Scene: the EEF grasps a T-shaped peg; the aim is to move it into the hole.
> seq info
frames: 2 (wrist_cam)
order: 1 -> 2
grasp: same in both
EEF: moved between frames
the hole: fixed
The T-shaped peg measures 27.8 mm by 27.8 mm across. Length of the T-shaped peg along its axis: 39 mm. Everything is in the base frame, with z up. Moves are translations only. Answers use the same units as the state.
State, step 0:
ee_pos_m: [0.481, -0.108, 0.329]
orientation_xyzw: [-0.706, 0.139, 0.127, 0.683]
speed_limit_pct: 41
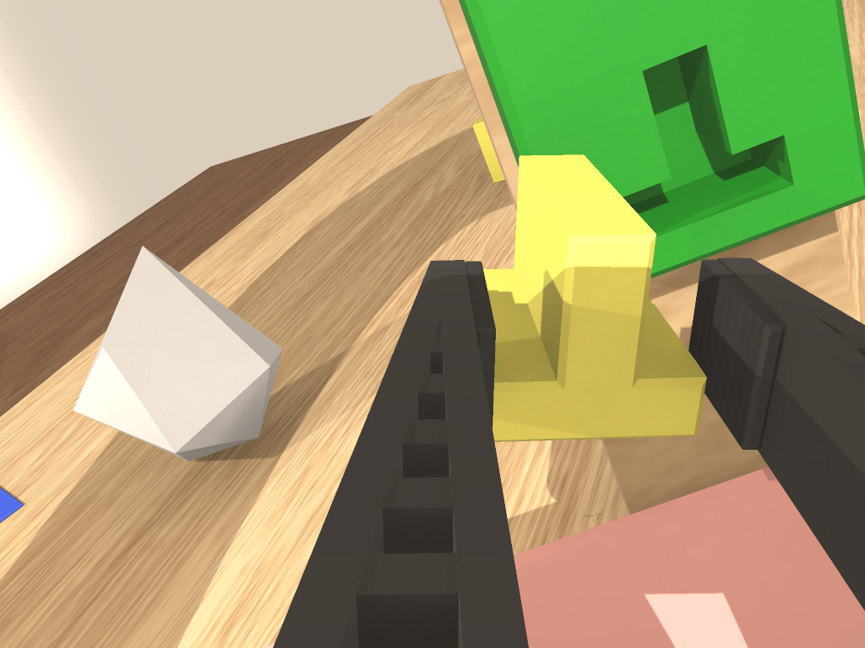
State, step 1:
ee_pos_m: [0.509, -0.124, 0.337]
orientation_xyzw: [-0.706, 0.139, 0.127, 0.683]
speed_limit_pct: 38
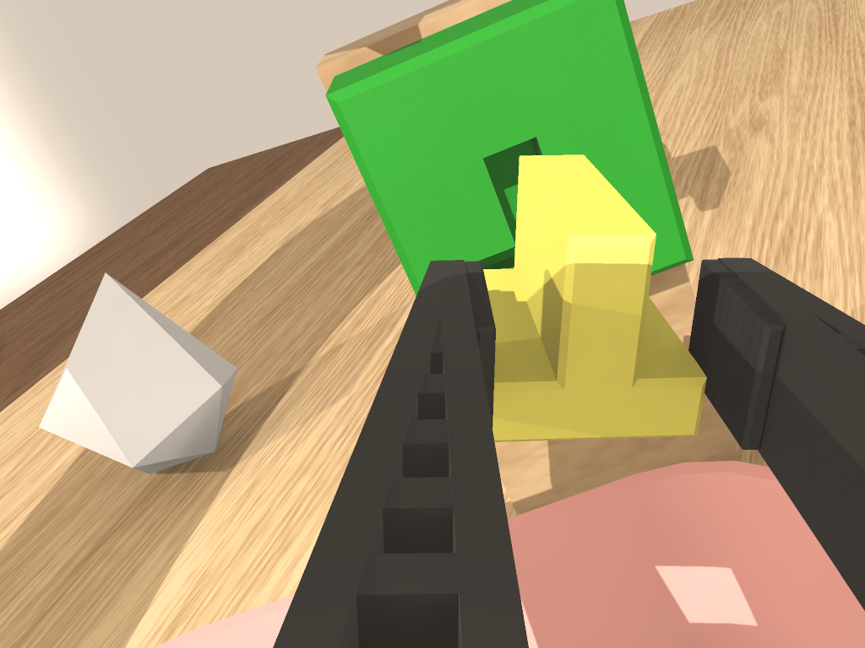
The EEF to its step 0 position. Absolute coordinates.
[0.481, -0.108, 0.329]
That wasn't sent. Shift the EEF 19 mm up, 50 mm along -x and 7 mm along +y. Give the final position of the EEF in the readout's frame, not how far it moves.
[0.459, -0.117, 0.356]
